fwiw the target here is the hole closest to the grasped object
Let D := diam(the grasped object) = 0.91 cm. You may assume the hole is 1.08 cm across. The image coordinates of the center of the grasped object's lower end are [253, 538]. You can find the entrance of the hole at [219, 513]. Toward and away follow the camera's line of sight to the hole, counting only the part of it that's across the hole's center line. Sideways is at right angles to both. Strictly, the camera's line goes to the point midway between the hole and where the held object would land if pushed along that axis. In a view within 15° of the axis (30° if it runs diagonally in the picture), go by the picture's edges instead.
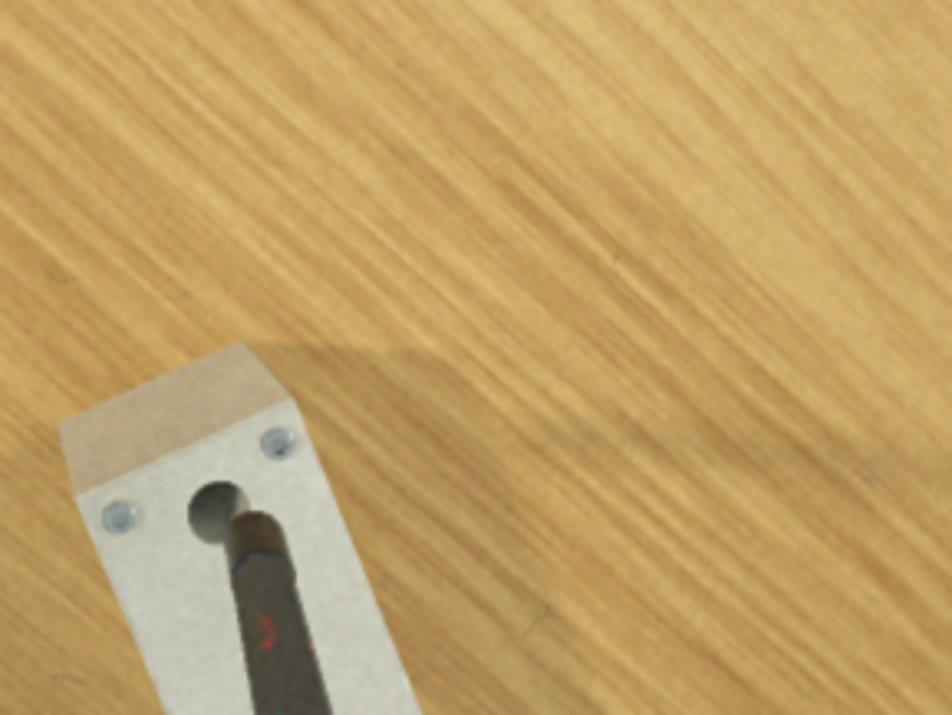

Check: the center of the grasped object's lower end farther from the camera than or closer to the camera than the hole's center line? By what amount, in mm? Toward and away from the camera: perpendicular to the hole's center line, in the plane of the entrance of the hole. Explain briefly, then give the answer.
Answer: Leading end at [253, 538], hole at [219, 513]
Gap along the axis ≈ 23.9 mm
Pushed straight in, it lands at [220, 479]
Its miss has a component of 28.7 px closer to the camera
Scale that way ≈ 5.87 px/mm
Offset = 28.7 / 5.87 = 4.9 mm
Final answer: Closer, 4.9 mm
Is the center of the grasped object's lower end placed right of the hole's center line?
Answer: Yes
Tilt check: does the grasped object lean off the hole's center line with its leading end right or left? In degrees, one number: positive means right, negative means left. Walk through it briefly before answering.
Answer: Leading end at [253, 538]
30 mm back along its center line: [278, 644]
If it were straight, that would be at [311, 638]
The difference has a component of 32.2 px left
At about 8.32 px/mm, that's 32.2 / 8.32 = 3.9 mm
Its back end leans asin(3.9 / 30) = 7° that way, so its leading end points right
Final answer: 7
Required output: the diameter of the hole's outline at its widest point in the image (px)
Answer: 66 px
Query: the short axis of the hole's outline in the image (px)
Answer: 62 px
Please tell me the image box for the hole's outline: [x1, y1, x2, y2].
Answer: [187, 480, 251, 545]
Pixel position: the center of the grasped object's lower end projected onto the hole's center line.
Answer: [253, 576]
